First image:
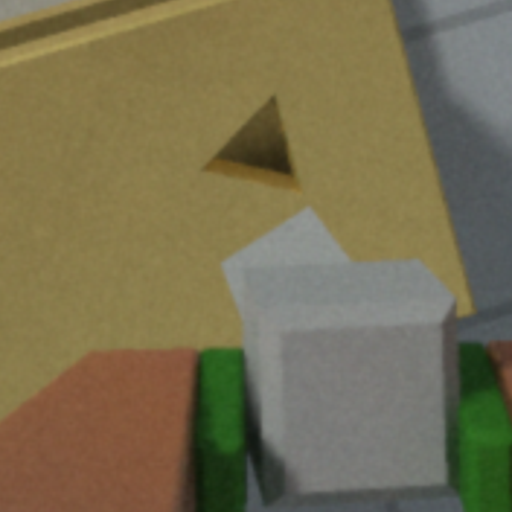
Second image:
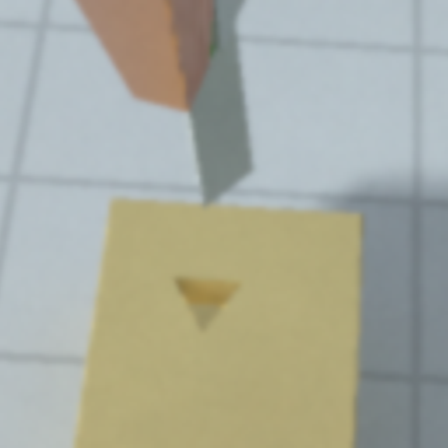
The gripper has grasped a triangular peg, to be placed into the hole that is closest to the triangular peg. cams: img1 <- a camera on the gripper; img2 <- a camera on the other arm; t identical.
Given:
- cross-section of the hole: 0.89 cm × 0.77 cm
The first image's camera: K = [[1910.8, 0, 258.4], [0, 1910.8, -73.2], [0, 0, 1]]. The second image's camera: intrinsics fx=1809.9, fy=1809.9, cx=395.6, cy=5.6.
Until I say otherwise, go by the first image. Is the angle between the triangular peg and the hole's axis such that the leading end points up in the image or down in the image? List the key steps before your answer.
Leading end at (281, 260)
30 mm back along its center line: (334, 356)
If it were straight, that would be at (340, 409)
The difference has a component of 52.7 px up in the image
At about 17.19 px/mm, that's 52.7 / 17.19 = 3.1 mm
Its rear end leans asin(3.1 / 30) = 6° that way, so its leading end points down in the image
=> down
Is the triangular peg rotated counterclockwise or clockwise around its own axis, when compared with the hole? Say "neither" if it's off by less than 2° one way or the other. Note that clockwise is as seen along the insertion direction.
clockwise
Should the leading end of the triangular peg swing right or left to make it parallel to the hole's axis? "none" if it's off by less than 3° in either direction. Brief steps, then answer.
Leading end at (281, 260)
30 mm back along its center line: (334, 356)
If it were straight, that would be at (340, 409)
The difference has a component of 5.2 px left
At about 17.61 px/mm, that's 5.2 / 17.61 = 0.3 mm
Its rear end leans asin(0.3 / 30) = 1° that way, so its leading end points right
=> none
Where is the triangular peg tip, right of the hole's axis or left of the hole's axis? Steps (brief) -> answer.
Leading end at (281, 260), hole at (259, 152)
Gap along the axis ≈ 27.6 mm
Pushed straight in, it lands at (245, 170)
Its miss has a component of 14.0 px left
Scale that way ≈ 11.56 px/mm
Offset = 14.0 / 11.56 = 1.2 mm
=> left
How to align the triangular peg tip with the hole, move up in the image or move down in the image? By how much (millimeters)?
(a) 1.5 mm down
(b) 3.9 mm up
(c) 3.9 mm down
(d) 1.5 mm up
d
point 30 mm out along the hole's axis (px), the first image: (302, 248)
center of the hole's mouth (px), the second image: (206, 296)
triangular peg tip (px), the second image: (216, 179)
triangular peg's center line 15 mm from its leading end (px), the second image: (204, 95)
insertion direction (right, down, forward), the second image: [-0.08, 0.66, 0.75]
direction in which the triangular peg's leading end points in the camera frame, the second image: [0.02, 0.68, 0.73]
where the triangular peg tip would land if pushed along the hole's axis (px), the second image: (214, 307)
